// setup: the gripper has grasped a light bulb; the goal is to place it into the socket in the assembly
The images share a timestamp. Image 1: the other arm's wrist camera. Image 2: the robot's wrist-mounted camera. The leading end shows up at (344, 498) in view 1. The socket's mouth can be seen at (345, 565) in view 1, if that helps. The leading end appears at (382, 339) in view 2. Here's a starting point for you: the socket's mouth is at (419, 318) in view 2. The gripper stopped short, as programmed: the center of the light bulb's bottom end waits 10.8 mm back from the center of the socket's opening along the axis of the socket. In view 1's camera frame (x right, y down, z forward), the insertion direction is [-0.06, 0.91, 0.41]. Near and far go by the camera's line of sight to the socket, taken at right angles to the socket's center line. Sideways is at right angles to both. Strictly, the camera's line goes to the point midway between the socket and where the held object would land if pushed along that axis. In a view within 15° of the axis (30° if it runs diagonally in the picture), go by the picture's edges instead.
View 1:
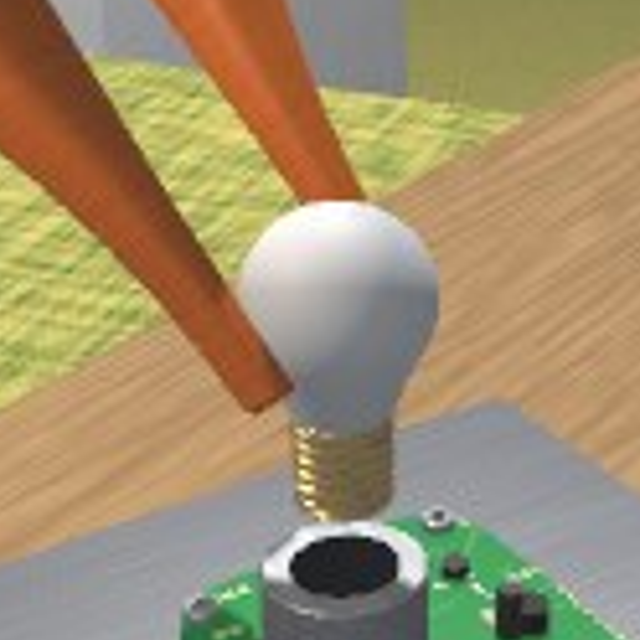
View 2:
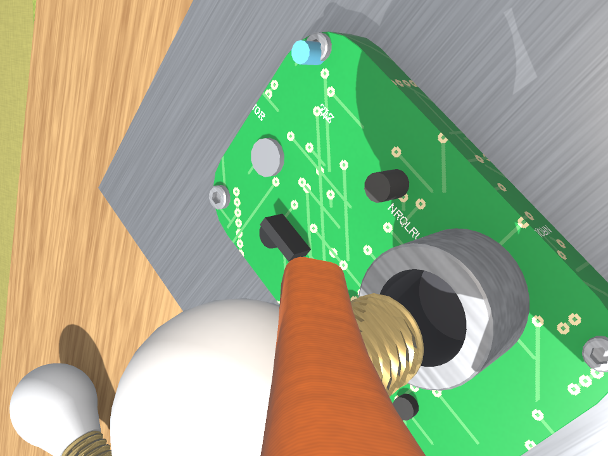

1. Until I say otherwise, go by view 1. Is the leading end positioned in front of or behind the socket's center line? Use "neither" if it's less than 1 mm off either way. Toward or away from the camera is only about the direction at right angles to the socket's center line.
neither

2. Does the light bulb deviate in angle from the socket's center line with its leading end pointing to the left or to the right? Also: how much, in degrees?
1° right
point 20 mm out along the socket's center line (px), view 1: (342, 440)
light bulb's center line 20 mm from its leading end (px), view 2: (295, 388)
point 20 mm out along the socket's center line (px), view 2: (346, 357)
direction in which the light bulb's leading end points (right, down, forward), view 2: [0.61, -0.16, 0.78]
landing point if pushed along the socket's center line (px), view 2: (419, 319)
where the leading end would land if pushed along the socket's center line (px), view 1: (346, 564)
